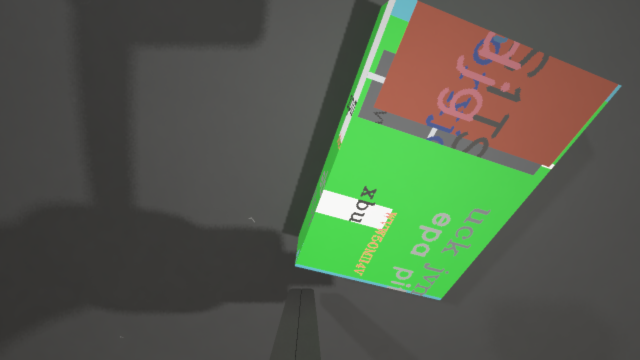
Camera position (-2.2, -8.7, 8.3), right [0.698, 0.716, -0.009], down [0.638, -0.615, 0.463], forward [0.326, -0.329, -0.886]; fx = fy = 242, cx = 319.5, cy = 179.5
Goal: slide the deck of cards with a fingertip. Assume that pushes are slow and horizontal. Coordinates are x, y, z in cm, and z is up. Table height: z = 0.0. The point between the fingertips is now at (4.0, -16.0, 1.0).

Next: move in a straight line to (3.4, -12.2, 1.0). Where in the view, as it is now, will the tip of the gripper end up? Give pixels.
(357, 241)

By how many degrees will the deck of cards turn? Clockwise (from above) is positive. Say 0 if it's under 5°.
0
